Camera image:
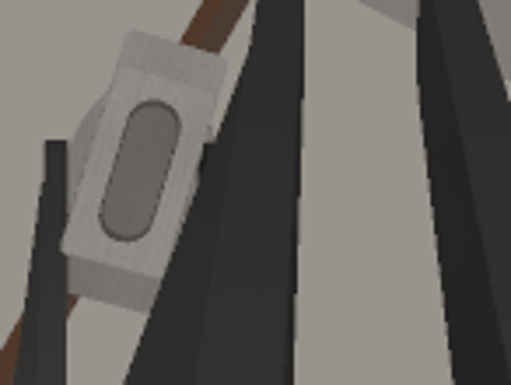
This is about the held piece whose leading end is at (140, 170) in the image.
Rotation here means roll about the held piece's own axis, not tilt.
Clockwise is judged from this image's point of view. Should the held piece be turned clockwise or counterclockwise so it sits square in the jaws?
counterclockwise

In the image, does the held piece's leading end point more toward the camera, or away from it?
toward

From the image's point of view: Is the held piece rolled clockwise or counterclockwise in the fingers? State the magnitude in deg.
clockwise, 16 deg

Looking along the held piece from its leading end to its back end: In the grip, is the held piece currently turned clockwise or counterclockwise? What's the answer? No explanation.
clockwise

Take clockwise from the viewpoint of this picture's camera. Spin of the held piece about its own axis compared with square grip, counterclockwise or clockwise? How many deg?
clockwise, 16 deg
